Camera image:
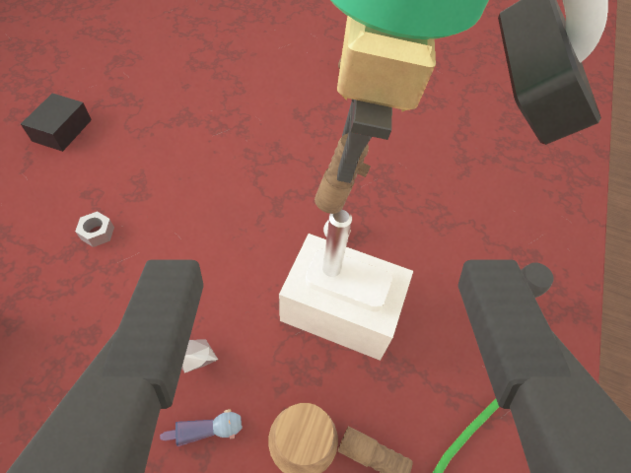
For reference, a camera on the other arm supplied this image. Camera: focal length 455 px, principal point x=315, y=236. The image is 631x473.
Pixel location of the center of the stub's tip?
x=341, y=216
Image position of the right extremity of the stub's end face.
x=349, y=217
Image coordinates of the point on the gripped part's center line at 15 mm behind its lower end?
x=336, y=186
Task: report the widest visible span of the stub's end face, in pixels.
16 px
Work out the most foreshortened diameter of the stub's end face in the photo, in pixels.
13 px
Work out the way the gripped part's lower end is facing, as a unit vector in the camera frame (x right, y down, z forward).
[-0.26, 0.59, 0.76]
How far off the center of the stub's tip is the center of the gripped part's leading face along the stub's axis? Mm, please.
2 mm
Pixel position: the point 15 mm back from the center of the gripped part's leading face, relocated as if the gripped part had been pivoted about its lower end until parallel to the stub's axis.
x=330, y=187
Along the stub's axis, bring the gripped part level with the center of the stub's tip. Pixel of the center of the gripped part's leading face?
x=328, y=204
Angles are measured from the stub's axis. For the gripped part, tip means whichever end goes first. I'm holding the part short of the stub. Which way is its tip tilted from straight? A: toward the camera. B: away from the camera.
A
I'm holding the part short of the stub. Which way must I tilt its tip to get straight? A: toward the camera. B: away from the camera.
B
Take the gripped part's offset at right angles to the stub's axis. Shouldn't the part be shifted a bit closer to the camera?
Yes
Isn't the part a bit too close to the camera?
No
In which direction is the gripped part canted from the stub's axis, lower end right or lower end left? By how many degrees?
Left, 11°
